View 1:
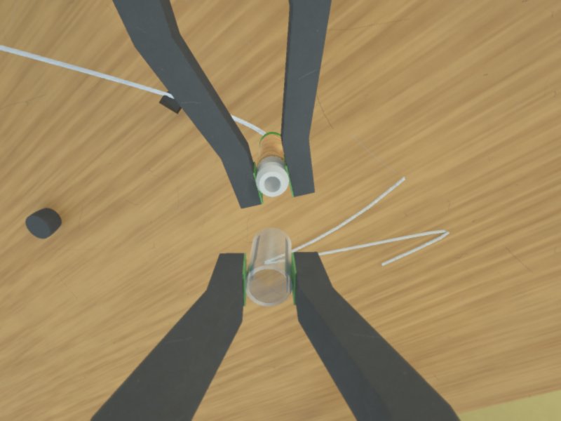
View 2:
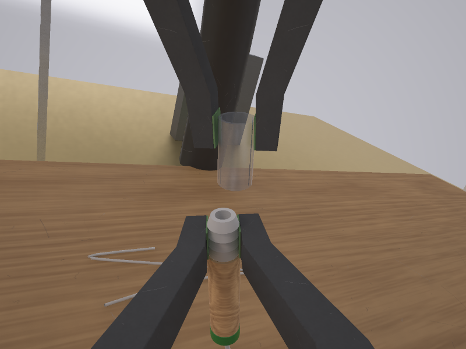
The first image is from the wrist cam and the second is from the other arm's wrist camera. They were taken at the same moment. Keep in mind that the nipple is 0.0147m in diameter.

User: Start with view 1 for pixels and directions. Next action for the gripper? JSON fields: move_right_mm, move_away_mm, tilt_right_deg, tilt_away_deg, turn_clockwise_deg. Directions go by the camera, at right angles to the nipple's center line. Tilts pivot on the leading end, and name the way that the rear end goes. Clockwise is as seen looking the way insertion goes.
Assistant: {"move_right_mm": 0.1, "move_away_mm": -29.3, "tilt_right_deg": 2, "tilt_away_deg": 1, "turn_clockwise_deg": 0}
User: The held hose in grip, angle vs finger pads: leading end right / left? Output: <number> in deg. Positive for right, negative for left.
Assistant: +3.5
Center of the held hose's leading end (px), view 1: (271, 245)
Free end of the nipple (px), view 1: (272, 184)
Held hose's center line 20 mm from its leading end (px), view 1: (270, 266)
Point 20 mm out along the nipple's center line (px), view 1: (272, 200)
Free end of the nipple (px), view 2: (222, 214)
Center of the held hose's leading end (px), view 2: (234, 182)
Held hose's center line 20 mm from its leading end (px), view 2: (236, 147)
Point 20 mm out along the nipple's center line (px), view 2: (222, 175)
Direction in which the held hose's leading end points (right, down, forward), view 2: [-0.03, 0.88, 0.48]
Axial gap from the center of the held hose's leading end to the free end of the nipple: 0 mm
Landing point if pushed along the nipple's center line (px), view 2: (234, 183)
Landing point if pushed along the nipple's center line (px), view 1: (271, 244)
